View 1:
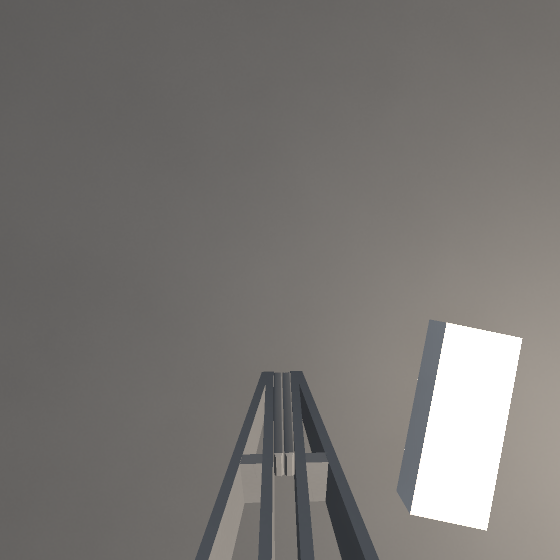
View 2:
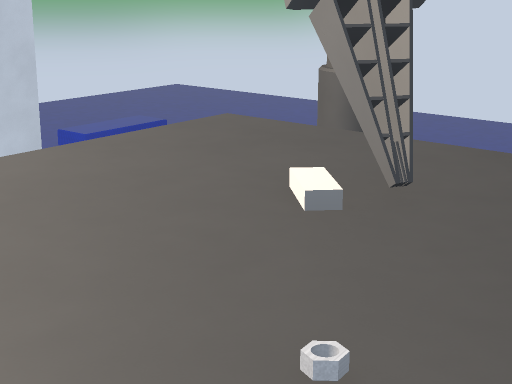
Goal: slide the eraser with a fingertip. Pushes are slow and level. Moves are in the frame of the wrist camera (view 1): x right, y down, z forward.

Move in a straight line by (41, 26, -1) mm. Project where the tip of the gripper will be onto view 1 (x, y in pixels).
(435, 478)

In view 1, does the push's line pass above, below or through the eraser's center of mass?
Below it

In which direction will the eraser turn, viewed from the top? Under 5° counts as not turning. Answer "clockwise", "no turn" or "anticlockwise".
anticlockwise
